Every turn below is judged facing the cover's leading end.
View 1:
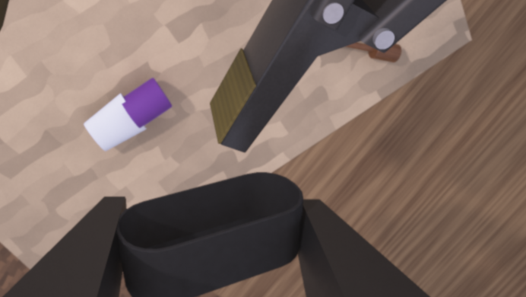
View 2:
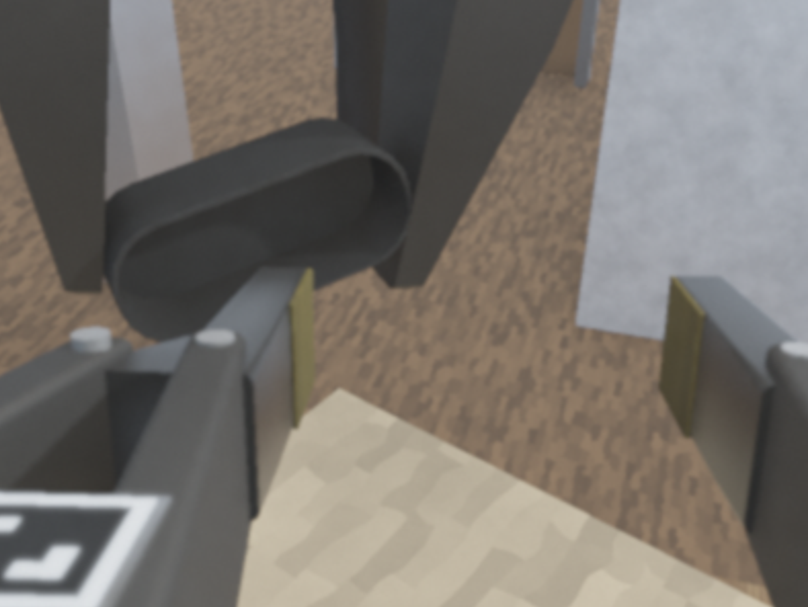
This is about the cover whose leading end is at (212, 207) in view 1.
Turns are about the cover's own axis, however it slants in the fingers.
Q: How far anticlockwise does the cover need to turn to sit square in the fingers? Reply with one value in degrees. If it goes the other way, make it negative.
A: -22

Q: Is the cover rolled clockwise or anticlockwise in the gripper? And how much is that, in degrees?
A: anticlockwise, 22°
